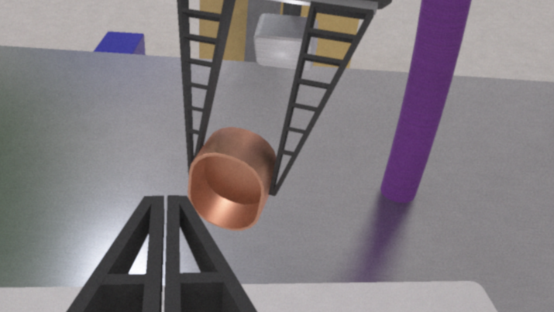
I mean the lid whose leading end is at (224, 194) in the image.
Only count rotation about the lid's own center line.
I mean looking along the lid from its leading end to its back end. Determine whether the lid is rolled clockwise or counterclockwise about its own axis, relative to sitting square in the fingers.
clockwise
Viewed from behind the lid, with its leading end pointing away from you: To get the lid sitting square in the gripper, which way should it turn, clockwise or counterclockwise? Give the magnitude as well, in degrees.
5.3° clockwise
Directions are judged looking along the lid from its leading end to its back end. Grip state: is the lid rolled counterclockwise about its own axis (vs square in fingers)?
no
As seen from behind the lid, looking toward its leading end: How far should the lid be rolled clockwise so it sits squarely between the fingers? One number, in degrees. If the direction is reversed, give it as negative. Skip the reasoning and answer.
5.3
